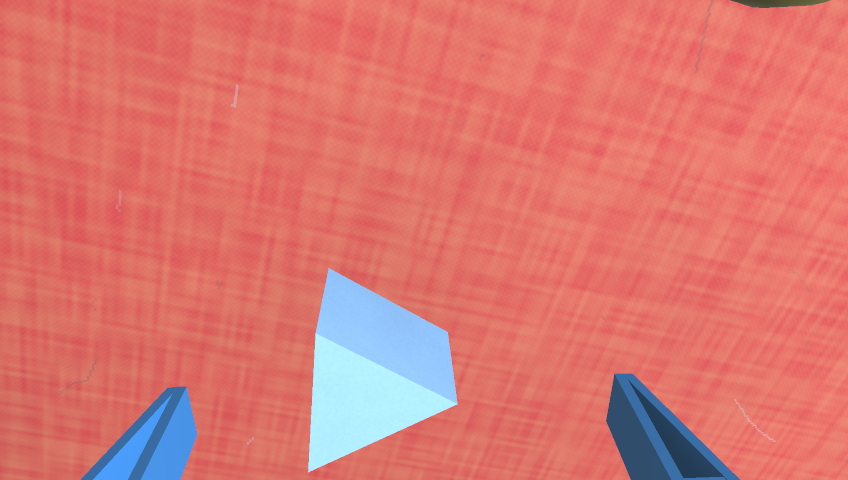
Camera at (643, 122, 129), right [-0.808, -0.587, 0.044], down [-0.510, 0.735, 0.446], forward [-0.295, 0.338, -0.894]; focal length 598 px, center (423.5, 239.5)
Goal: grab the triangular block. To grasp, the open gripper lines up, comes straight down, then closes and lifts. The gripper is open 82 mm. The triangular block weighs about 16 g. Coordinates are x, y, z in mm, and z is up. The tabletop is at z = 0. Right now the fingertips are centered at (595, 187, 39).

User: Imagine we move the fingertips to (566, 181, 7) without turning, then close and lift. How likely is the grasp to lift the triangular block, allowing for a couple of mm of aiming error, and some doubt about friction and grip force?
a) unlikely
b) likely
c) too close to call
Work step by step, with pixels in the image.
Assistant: Open fingertips: (346, 355) and (667, 345)
Their height above the table: 7 mm
Way in: a finger hits the triangular block at (342, 430).
Answer: a
